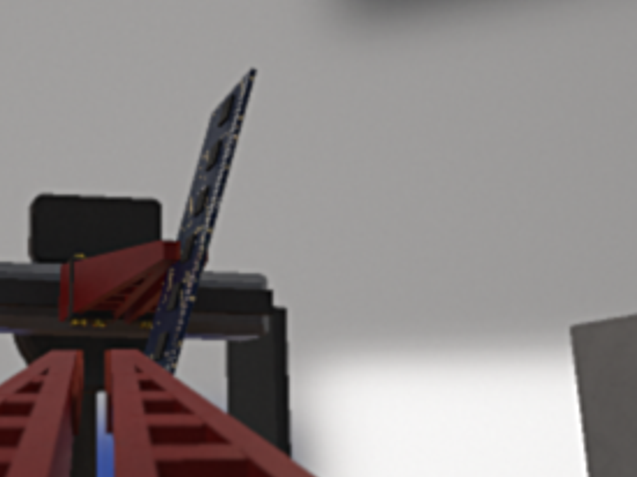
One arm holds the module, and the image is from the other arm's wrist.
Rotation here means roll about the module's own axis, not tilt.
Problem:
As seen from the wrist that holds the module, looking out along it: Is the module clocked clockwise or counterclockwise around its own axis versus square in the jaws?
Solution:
counterclockwise
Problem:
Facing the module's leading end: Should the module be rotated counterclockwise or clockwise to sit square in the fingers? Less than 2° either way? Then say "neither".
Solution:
counterclockwise
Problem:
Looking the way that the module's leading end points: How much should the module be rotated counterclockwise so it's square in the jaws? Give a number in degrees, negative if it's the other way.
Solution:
-16
